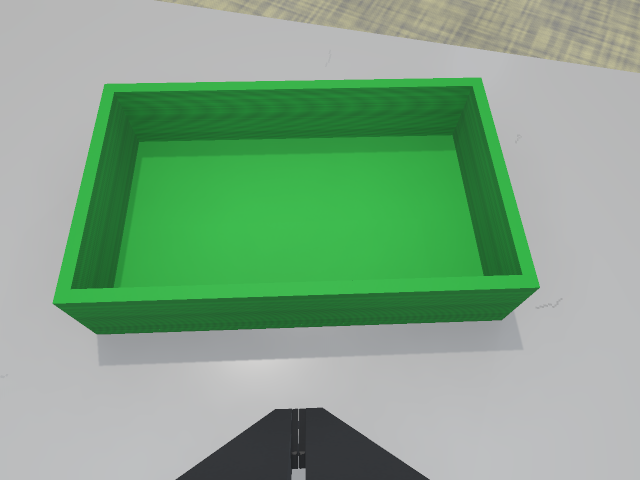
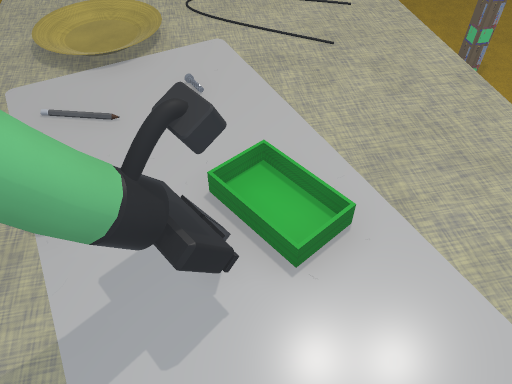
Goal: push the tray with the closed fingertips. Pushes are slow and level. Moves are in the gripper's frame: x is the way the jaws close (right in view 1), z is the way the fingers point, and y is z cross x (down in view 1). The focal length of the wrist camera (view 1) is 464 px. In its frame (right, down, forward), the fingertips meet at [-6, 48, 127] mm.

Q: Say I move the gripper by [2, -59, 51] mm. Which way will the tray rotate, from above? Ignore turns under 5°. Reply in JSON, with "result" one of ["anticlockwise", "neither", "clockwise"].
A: {"result": "neither"}

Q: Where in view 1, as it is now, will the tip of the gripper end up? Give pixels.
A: [302, 180]
